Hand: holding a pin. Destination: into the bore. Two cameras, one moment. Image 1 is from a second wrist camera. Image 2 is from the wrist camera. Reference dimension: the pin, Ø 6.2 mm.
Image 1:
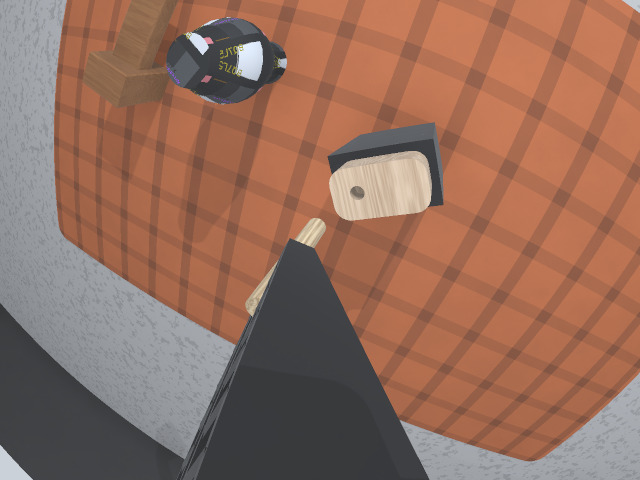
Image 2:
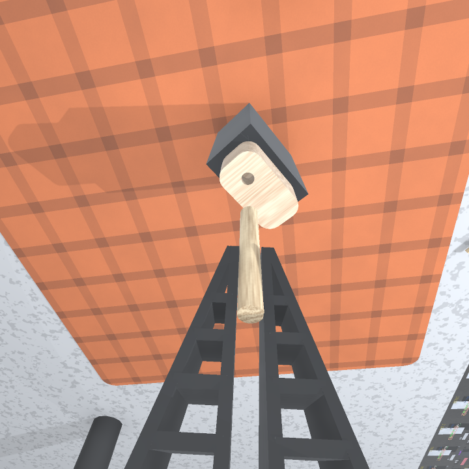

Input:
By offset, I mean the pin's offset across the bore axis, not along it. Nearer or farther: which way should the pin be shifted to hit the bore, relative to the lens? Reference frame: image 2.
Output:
Farther

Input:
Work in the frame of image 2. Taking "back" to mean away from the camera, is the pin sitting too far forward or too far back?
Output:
too far forward

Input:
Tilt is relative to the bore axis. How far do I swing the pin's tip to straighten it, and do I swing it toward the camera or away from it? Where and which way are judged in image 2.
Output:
2°, away from the camera
